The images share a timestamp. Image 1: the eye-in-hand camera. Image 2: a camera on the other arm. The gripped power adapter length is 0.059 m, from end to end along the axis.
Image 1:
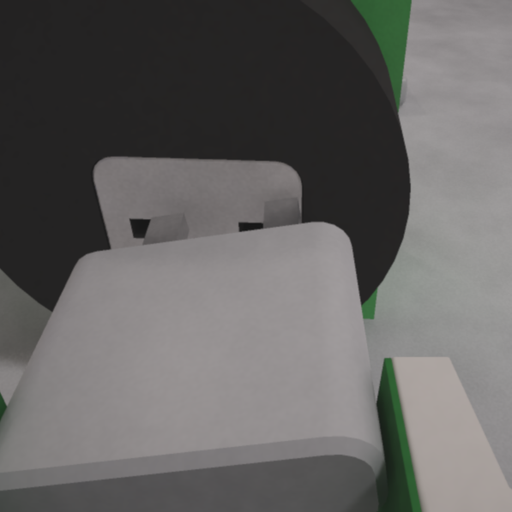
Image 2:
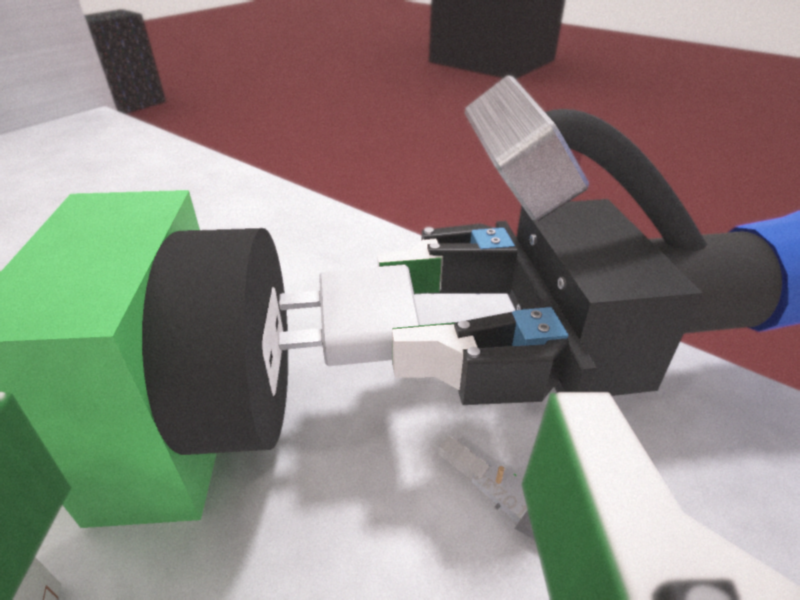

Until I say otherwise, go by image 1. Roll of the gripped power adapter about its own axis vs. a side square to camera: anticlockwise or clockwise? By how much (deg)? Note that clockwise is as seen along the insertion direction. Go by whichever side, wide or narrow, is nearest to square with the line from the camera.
21° anticlockwise

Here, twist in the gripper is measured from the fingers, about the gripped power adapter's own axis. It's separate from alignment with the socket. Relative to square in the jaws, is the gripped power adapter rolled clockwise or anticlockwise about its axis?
Anticlockwise

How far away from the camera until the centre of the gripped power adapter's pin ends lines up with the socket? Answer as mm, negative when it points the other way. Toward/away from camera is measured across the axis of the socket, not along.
7.3

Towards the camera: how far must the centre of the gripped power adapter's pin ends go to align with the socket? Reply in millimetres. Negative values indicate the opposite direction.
-7.3

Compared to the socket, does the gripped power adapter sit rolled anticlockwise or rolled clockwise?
Anticlockwise

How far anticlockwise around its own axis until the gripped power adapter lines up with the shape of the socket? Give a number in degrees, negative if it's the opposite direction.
-9

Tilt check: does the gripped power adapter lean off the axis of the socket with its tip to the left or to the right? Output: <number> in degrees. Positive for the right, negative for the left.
-4

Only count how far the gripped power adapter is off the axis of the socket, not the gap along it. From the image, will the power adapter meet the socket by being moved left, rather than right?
Yes
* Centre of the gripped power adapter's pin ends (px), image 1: (226, 214)
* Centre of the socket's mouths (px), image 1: (202, 230)
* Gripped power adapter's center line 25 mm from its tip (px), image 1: (213, 302)
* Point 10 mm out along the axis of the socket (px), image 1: (192, 261)
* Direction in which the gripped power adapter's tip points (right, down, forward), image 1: [-0.03, -0.61, 0.79]
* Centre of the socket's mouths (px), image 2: (274, 340)
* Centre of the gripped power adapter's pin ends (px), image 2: (279, 321)
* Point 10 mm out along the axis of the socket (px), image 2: (297, 339)
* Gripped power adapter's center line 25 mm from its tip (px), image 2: (337, 316)
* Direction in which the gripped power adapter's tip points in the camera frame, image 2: [-0.99, 0.09, -0.11]
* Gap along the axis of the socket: 2.5 mm
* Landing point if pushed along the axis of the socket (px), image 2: (273, 321)
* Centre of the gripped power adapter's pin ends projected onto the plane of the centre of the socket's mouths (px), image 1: (228, 207)
